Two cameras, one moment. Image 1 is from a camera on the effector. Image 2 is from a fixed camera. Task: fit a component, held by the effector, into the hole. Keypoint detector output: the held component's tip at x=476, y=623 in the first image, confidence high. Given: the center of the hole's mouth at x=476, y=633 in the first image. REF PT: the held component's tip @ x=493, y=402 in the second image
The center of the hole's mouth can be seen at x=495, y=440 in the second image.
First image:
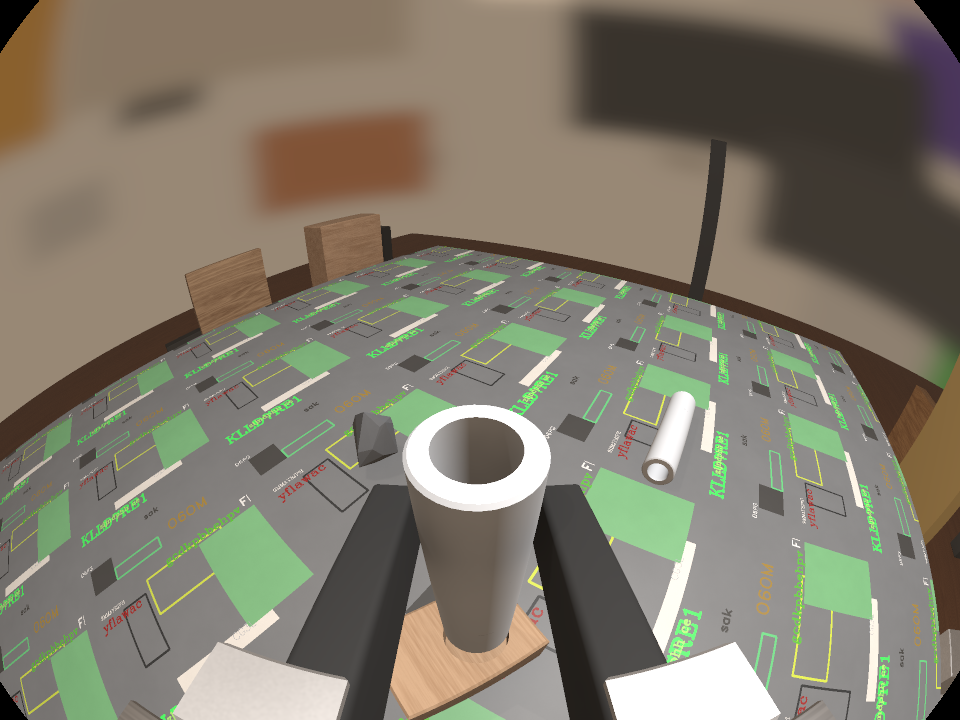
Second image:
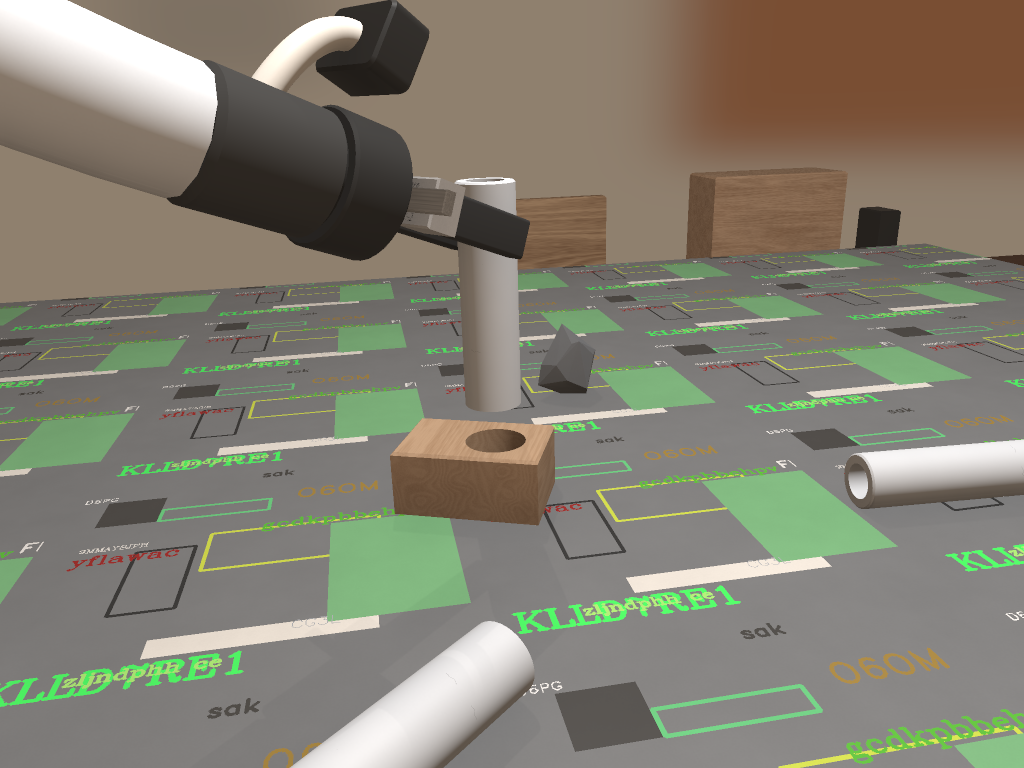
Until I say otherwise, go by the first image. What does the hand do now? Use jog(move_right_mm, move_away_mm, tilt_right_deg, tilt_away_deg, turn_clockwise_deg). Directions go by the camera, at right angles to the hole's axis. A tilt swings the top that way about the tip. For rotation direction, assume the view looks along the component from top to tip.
jog(-0.3, 1.0, 0, 0, 0)
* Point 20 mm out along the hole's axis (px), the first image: x=476, y=623
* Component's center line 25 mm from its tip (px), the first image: x=476, y=607
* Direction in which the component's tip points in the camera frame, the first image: [0.00, 0.85, 0.53]
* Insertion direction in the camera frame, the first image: [0.00, 0.85, 0.53]
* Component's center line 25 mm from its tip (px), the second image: x=491, y=361
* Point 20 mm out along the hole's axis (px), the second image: x=494, y=408
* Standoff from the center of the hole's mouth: 24.5 mm
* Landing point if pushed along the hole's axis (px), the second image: x=494, y=441
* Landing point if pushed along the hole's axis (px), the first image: x=476, y=635
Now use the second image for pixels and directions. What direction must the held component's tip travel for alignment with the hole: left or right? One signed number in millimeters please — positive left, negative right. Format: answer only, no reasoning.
-0.5
